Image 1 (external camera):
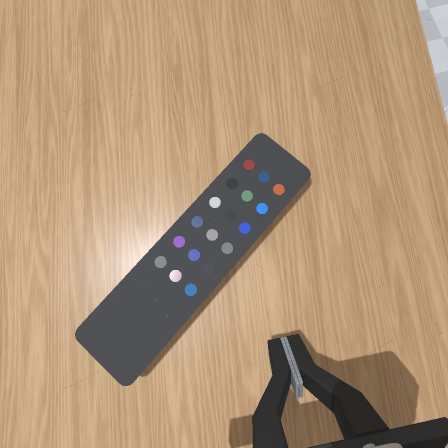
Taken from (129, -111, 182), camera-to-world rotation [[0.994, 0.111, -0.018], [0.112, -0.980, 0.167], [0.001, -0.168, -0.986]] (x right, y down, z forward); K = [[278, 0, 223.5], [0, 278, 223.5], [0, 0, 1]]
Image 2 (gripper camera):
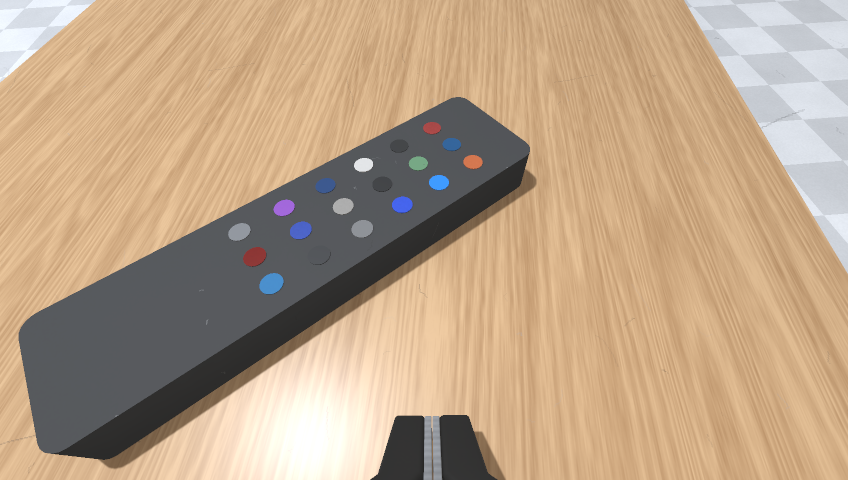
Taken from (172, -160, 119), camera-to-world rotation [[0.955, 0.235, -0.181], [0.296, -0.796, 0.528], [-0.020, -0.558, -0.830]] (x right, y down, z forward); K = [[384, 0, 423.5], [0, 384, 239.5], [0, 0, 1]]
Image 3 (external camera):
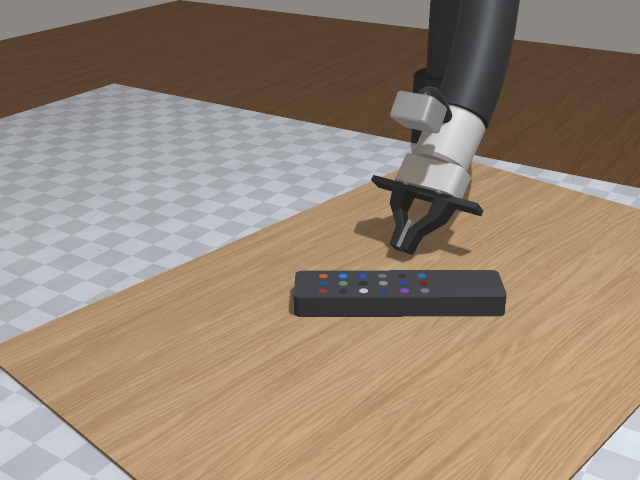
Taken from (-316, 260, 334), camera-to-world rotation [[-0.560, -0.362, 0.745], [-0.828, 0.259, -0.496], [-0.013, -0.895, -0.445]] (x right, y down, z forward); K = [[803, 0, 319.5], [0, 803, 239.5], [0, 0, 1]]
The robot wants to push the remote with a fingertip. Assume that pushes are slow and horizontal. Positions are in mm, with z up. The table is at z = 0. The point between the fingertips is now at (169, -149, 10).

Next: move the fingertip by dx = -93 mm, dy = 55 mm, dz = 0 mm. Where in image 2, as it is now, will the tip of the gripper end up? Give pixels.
(232, 200)

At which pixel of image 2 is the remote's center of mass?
(318, 239)

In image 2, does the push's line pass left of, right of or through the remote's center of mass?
Left of it

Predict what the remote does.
It slides, and turns clockwise by about 40° (seen from above).

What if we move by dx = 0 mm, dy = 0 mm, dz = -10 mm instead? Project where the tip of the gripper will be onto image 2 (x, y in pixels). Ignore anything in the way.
(432, 447)
